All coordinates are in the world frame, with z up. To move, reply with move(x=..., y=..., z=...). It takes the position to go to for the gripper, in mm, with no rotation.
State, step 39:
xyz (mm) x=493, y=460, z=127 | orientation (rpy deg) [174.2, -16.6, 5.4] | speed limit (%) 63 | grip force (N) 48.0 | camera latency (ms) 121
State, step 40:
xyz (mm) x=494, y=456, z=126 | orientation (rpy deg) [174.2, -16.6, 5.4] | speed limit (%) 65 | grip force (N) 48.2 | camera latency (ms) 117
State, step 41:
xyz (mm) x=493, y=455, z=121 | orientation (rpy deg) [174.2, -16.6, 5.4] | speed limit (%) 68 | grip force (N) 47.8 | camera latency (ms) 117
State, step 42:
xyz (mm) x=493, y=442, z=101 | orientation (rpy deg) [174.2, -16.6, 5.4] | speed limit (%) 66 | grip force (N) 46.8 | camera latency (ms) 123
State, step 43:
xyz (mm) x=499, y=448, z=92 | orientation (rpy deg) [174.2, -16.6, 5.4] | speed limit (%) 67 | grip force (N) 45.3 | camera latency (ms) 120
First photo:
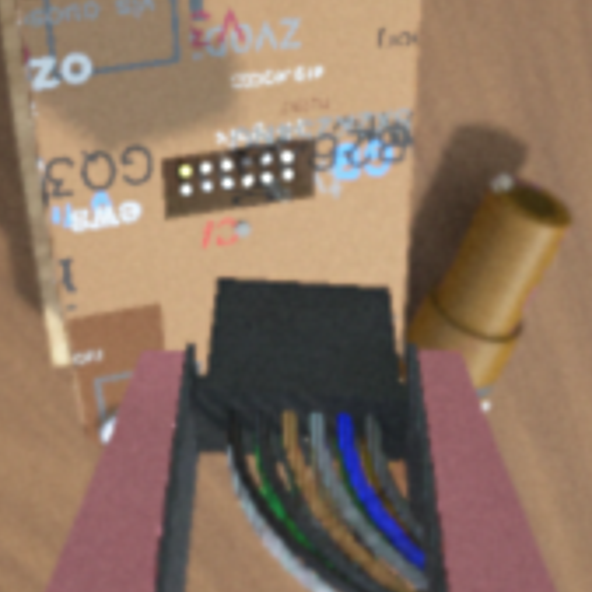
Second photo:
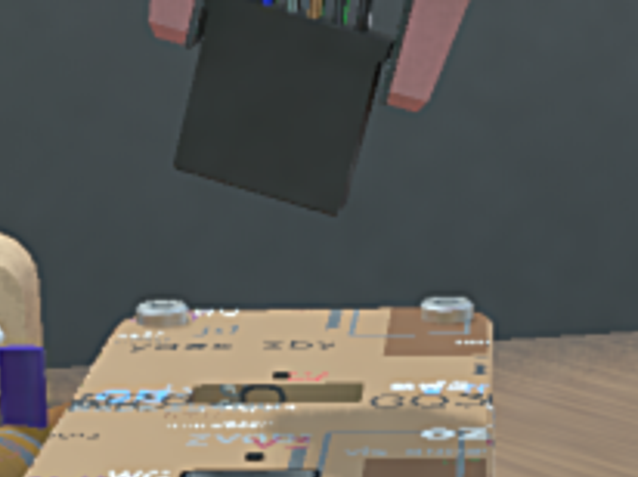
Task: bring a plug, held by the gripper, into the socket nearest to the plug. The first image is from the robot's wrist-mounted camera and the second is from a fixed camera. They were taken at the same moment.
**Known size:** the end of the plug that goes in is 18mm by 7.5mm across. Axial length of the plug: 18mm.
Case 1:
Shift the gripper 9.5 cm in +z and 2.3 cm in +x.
move(x=522, y=448, z=187)

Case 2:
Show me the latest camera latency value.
120 ms

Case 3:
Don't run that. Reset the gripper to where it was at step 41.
move(x=493, y=455, z=121)
